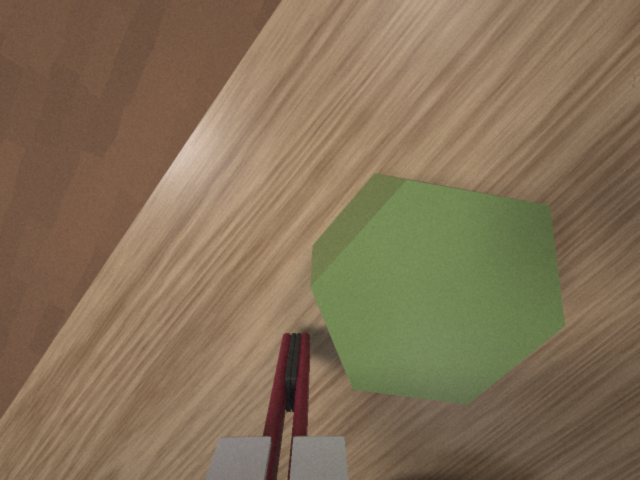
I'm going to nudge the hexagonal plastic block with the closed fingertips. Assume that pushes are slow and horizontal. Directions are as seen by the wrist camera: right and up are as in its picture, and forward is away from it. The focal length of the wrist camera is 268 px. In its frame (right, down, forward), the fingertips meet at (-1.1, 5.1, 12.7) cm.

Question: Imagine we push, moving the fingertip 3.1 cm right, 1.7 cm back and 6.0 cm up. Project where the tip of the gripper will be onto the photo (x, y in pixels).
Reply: (369, 216)

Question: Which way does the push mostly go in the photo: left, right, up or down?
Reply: up

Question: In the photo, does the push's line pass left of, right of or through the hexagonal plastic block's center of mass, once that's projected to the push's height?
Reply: Left of it

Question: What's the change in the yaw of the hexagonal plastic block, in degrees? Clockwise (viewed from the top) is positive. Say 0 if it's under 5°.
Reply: 33

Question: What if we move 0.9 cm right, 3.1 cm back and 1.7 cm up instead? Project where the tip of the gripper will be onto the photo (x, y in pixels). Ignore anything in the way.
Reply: (315, 334)

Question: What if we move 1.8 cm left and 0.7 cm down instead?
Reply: (258, 362)
